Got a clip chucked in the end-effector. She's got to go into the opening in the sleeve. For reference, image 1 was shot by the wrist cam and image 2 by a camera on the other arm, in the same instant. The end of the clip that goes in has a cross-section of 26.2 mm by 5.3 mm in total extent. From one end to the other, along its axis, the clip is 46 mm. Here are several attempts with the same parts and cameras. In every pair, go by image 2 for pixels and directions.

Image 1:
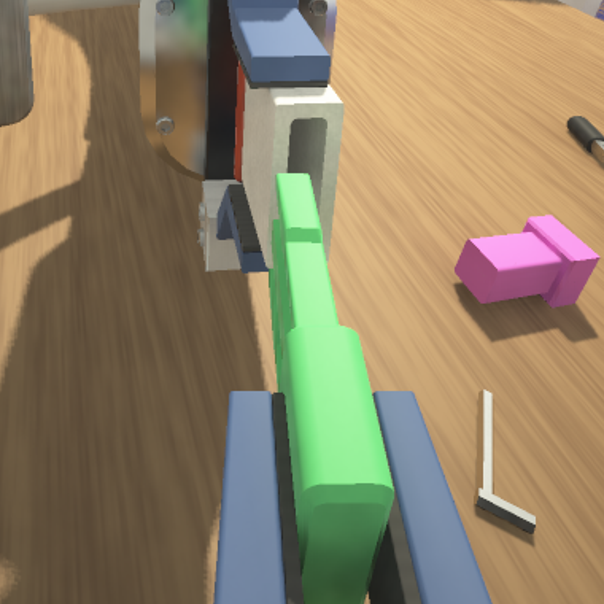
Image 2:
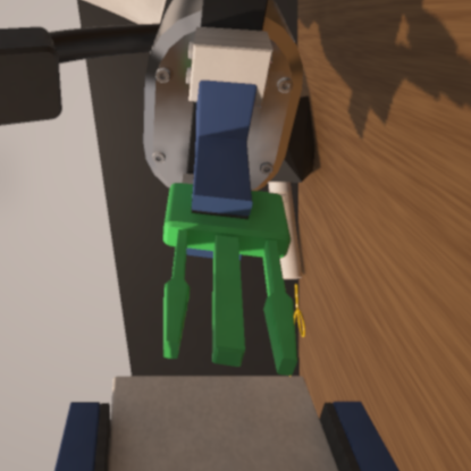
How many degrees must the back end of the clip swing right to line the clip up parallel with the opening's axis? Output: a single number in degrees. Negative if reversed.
-10
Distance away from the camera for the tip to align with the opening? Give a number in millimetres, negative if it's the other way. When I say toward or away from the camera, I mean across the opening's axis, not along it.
2.7
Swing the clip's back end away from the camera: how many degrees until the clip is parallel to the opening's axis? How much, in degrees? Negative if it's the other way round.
5
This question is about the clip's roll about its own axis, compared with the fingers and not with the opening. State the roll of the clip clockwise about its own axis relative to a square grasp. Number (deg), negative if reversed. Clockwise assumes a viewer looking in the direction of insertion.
0
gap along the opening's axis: 5.0 mm

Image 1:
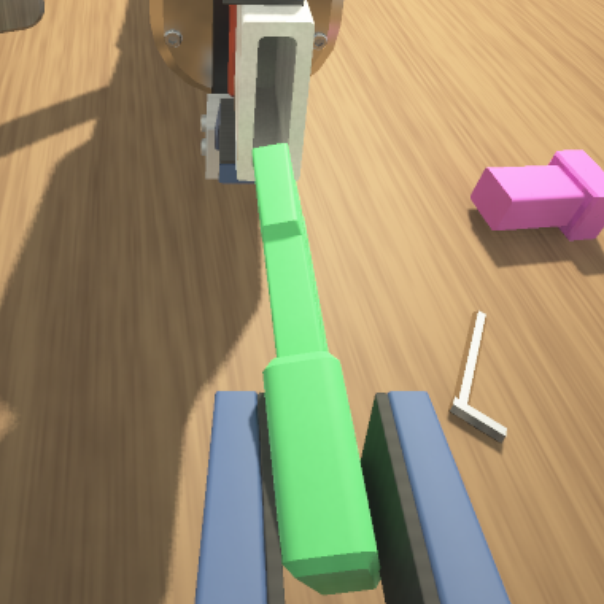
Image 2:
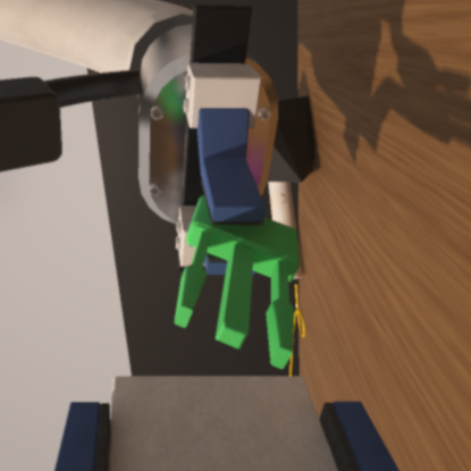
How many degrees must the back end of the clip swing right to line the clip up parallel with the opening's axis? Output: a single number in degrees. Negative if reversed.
-15
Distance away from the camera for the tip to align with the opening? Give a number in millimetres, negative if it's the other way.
-2.1
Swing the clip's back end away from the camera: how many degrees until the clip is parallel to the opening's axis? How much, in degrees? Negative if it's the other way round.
-8
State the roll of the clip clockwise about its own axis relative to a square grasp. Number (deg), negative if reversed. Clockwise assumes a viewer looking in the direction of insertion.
-13
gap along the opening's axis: 13.0 mm

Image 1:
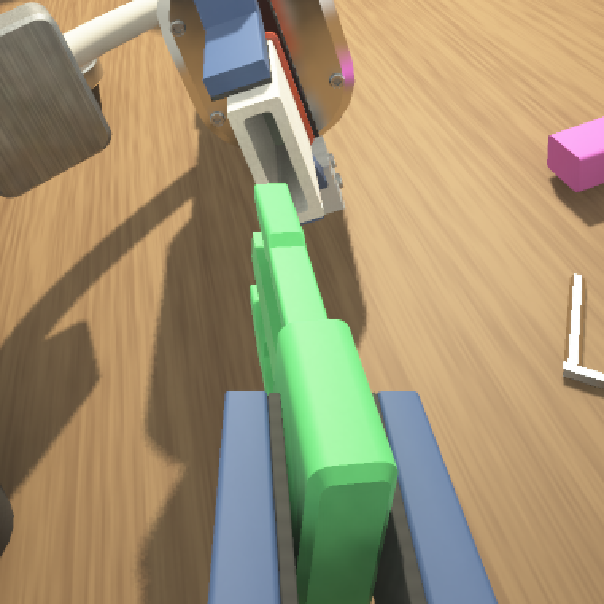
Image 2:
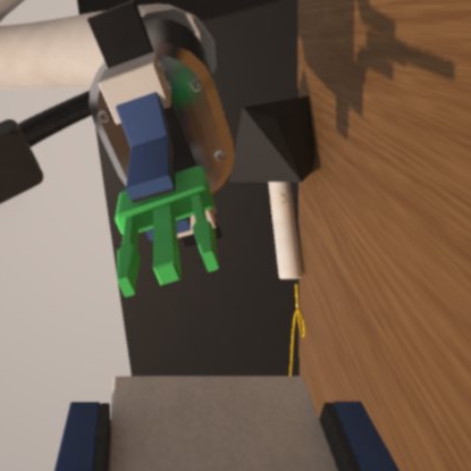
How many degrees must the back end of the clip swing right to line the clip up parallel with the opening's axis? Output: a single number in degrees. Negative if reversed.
-1
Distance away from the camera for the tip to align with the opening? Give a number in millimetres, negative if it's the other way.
2.6
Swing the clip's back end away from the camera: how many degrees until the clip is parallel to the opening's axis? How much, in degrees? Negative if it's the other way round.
-6
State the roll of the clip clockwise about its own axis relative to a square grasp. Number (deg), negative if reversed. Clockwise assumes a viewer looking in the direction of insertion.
0
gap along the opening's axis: 28.2 mm

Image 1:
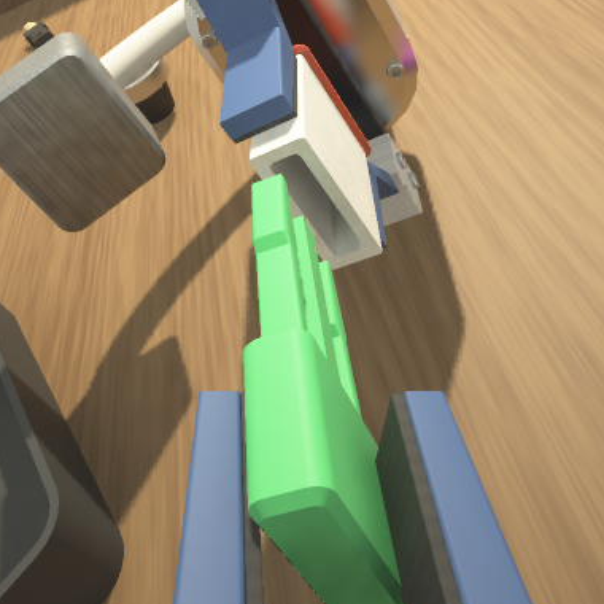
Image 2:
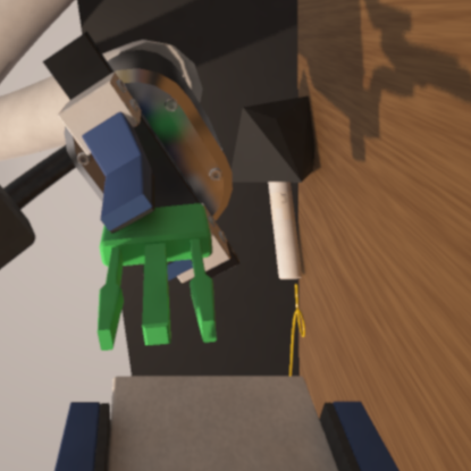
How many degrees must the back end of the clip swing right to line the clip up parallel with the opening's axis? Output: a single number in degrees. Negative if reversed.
-1
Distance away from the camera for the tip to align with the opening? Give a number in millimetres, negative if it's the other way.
1.7
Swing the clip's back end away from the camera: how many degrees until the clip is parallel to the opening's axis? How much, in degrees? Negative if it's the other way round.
-6
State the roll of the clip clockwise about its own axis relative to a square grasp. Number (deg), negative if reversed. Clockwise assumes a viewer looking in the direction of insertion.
-26
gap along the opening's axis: 12.2 mm

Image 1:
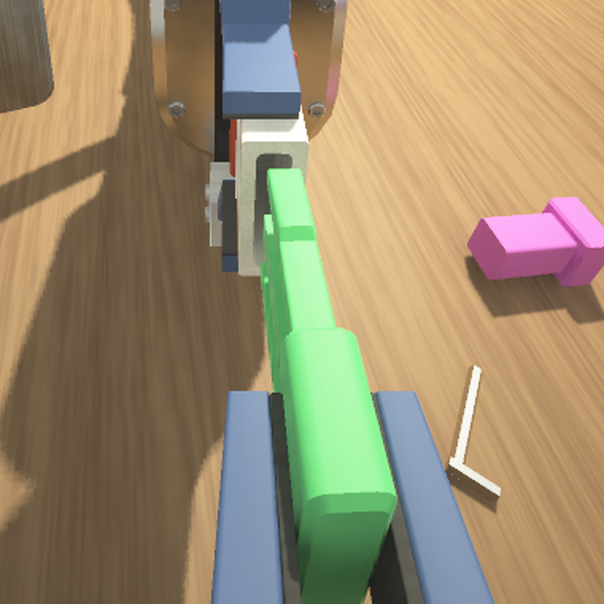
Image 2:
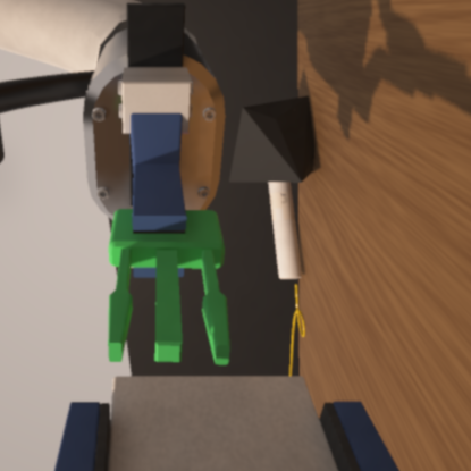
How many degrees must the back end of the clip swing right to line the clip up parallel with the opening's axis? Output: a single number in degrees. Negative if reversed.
-2
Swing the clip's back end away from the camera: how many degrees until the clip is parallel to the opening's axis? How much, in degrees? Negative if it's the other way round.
-2
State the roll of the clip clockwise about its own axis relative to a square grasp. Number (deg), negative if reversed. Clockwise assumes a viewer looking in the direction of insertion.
0
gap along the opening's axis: 9.0 mm
